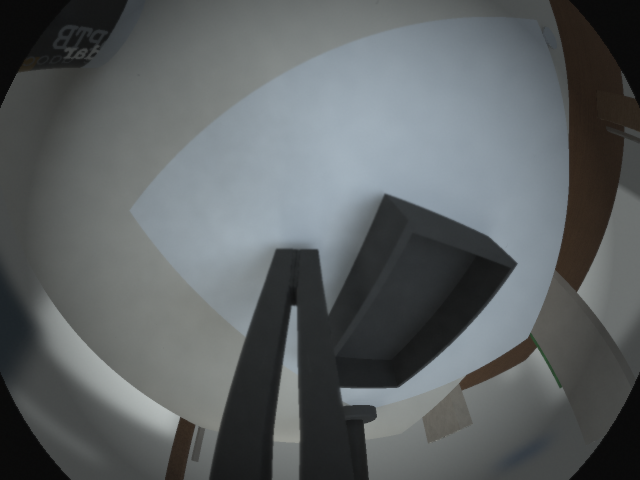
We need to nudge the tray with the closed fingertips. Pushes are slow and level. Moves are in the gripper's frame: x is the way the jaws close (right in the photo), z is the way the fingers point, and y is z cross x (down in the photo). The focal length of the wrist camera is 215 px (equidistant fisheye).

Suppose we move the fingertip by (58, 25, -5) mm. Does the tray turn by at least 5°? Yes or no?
Yes

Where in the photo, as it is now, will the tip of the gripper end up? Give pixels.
(392, 293)

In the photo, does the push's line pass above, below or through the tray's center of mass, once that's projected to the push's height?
Above it

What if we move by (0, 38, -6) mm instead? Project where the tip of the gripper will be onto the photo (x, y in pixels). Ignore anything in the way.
(300, 306)
